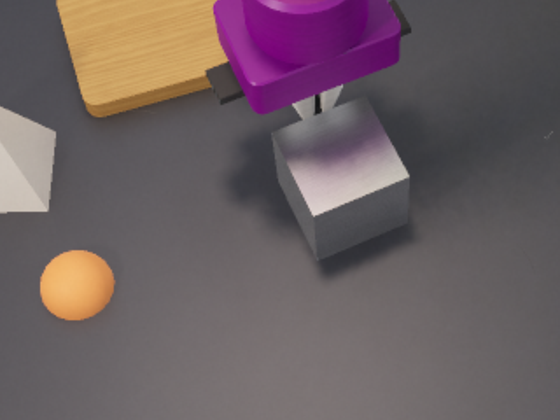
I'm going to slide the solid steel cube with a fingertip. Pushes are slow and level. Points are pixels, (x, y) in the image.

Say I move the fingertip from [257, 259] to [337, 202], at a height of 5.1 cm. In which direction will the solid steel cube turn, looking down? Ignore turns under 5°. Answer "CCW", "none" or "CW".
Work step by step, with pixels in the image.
In the image, it goes mostly right.
The center of mass is at [341, 179]. Projected to the push's height, it's at [340, 159].
The push's line passes below the center of mass.
Pushing right, below the center of mass, turns it counterclockwise.
Answer: CCW
